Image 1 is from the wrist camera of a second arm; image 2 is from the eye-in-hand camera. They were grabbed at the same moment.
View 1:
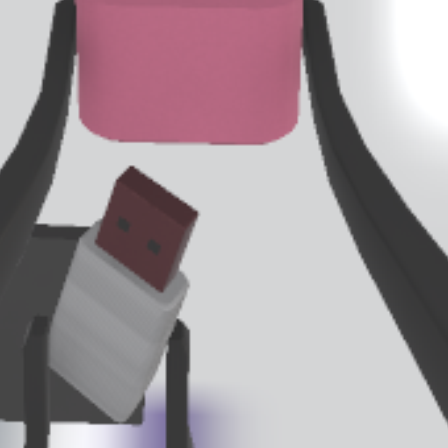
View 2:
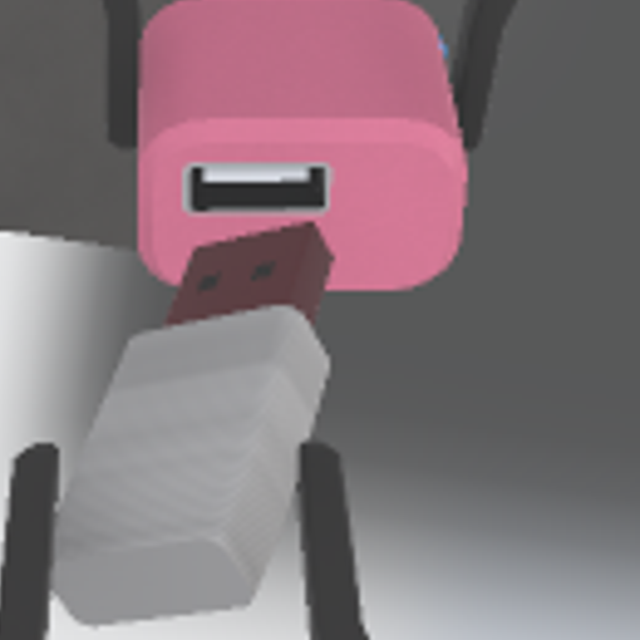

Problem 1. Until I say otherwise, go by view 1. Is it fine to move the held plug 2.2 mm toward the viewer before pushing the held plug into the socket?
No. That move goes the wrong way. Tilt the held plug's tail end 16.1° to the right and 2.4° toward the viewer, pivoting on its tip. Roll it 28.1° clockwise, as seen from its tail end. Shift the held plug 2.2 mm away from the viewer. Then guide it straight in.
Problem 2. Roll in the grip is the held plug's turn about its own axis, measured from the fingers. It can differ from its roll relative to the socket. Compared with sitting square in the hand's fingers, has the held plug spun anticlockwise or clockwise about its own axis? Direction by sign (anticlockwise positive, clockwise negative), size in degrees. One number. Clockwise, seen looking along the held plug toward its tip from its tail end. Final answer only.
+28.3
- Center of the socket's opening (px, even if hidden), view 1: (157, 117)
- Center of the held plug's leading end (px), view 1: (157, 195)
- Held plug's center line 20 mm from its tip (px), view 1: (120, 300)
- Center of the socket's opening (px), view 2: (256, 188)
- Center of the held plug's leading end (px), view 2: (263, 251)
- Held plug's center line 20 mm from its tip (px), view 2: (202, 423)
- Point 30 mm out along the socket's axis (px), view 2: (272, 434)
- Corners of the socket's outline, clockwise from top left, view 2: (188, 166), (326, 166), (323, 209), (188, 210)
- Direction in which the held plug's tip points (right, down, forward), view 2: [0.25, -0.49, 0.84]
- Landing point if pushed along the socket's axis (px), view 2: (258, 169)
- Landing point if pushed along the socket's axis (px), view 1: (157, 128)
